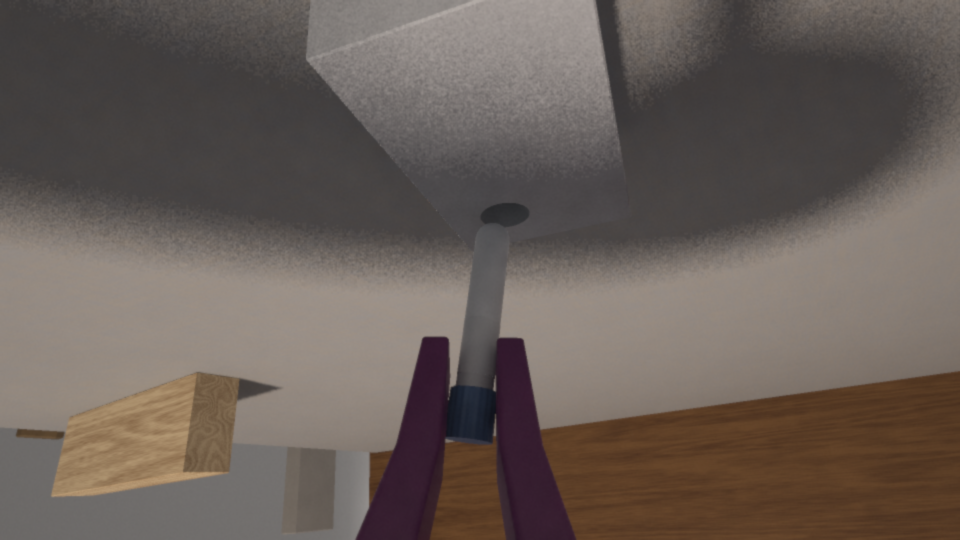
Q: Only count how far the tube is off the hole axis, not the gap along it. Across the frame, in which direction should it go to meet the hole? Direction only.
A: right
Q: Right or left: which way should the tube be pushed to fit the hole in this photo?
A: It should be pushed to the right.
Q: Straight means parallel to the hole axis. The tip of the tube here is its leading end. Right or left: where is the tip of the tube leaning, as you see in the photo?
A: right
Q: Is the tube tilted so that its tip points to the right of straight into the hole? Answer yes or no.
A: yes
